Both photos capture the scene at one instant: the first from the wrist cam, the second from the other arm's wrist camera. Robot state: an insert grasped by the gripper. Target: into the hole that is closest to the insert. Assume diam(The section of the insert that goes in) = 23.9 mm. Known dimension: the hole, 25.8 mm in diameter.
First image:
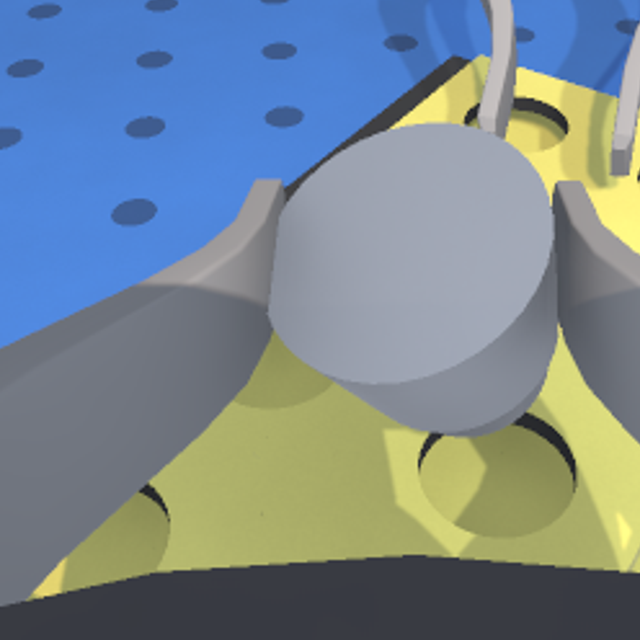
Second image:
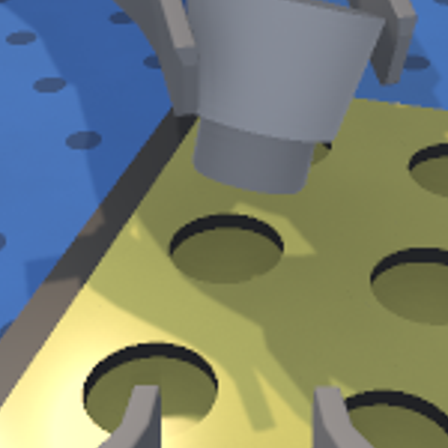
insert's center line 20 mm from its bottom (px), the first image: (437,301)
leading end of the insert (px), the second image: (247,176)
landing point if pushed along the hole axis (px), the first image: (469,449)
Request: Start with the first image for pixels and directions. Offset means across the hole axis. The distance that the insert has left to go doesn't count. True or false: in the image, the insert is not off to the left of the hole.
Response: False
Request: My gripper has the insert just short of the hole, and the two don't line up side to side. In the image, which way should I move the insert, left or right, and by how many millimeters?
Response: Right, 4.7 mm
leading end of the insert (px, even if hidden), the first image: (474,365)
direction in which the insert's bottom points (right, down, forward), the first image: [0.30, 0.60, 0.74]
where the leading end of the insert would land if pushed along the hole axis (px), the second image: (248,253)
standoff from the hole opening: 19.8 mm
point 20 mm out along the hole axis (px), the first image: (504,382)
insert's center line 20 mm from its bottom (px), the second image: (269,78)
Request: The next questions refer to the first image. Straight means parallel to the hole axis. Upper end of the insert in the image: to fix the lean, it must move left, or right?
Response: right
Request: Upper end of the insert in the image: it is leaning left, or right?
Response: left
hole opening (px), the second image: (226,247)
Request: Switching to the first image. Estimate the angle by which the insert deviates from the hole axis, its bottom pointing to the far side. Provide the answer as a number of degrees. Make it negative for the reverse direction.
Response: 18
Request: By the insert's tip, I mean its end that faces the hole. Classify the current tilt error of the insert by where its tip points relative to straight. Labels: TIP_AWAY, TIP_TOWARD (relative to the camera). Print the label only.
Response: TIP_AWAY
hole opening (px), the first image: (497,467)
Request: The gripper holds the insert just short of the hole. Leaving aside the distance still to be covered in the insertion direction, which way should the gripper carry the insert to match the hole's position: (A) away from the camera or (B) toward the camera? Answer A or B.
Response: B
